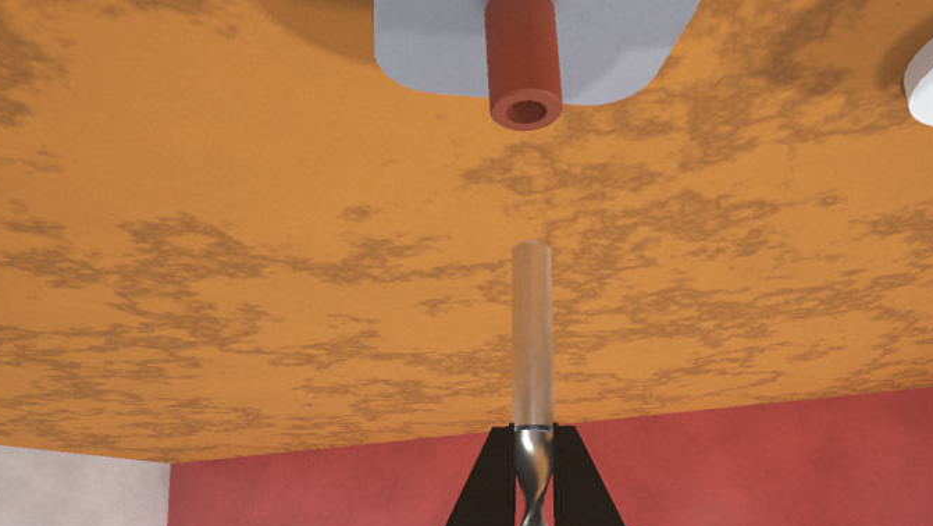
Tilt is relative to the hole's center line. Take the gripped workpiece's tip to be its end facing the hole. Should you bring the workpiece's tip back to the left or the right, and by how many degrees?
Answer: The left, 3°
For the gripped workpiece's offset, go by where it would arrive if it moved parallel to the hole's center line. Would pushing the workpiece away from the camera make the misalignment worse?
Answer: Yes
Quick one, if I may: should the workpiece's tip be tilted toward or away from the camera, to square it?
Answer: Toward
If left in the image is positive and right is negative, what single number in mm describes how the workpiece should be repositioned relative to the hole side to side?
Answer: -0.8 mm
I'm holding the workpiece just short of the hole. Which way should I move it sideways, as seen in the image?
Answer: Right.
